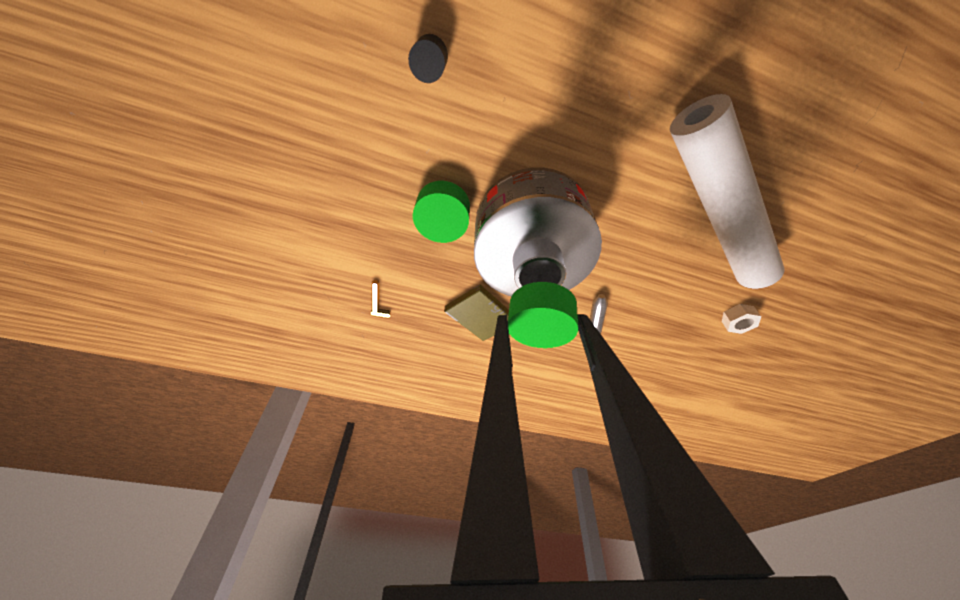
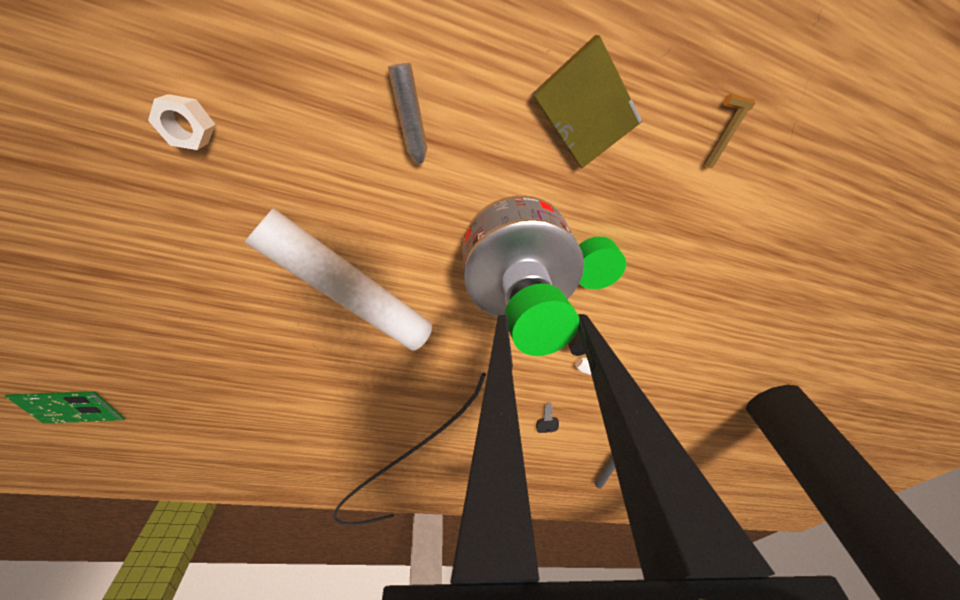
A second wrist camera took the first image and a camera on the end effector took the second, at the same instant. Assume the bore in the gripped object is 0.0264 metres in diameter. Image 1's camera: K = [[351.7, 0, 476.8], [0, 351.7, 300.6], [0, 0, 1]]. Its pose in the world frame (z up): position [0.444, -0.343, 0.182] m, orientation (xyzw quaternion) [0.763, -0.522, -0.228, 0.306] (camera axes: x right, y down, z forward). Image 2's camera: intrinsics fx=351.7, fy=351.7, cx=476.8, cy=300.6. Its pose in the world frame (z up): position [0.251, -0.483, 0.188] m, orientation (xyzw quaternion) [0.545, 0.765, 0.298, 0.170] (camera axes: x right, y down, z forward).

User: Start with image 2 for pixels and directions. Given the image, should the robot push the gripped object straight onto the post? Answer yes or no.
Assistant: No. Tilt the gripped object's tail end 8.3° left and 3.9° away from the camera, pivoting on its leading end. Shift the gripped object 0.8 mm left and 3.3 mm away from the camera. Then slide it straight on.
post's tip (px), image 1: x=540, y=277
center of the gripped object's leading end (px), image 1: x=542, y=303
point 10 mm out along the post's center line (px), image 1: x=542, y=290
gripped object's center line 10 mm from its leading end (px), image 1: x=542, y=320
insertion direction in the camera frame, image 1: [0.03, -0.71, 0.71]
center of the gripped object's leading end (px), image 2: x=535, y=311
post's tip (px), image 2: x=529, y=296
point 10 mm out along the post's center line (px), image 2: x=533, y=309
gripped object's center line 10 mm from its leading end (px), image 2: x=542, y=323
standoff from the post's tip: 15.2 mm
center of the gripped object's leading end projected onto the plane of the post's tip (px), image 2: x=529, y=291
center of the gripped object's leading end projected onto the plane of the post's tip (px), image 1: x=539, y=282
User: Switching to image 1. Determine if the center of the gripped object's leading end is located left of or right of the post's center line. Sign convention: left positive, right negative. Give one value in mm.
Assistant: 0.5
